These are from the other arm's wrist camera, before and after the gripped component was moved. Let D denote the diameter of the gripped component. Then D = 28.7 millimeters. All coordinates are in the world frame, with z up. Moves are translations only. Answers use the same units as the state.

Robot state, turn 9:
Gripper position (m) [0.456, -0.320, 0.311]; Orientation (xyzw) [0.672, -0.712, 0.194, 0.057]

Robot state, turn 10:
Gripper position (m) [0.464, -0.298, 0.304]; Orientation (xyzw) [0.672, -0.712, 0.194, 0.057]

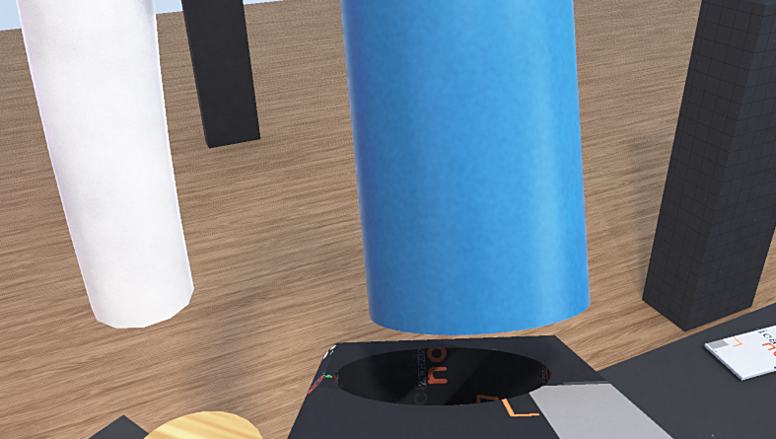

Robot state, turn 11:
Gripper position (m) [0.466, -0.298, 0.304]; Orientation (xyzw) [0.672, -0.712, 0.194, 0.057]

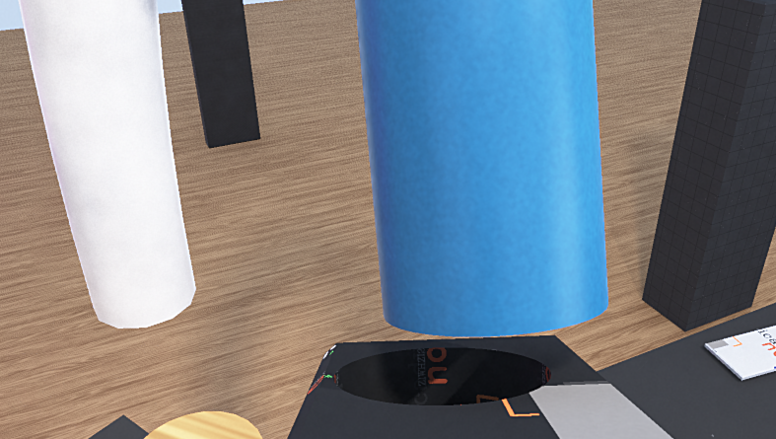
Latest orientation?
[0.672, -0.712, 0.194, 0.057]
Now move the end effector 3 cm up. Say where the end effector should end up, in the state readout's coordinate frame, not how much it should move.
[0.466, -0.298, 0.334]
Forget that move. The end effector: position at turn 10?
[0.464, -0.298, 0.304]
